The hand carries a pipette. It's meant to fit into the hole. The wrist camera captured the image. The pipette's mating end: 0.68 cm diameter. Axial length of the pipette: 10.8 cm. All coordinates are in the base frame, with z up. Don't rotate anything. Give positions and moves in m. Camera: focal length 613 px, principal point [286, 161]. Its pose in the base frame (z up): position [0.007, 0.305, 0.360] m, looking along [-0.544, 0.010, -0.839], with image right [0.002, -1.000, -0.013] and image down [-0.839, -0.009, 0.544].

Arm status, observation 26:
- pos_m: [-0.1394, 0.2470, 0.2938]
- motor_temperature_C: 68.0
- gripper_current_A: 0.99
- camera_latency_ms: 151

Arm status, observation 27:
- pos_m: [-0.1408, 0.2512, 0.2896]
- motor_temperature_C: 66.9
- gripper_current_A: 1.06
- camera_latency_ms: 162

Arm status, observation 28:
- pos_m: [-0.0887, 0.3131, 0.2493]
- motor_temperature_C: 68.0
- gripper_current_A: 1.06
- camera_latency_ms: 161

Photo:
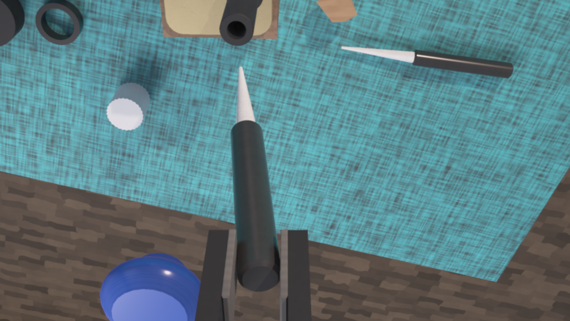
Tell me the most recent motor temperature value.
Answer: 68.0 C

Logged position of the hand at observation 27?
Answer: [-0.1408, 0.2512, 0.2896]

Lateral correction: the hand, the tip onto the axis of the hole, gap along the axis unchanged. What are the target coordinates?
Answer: [-0.0853, 0.3169, 0.2493]
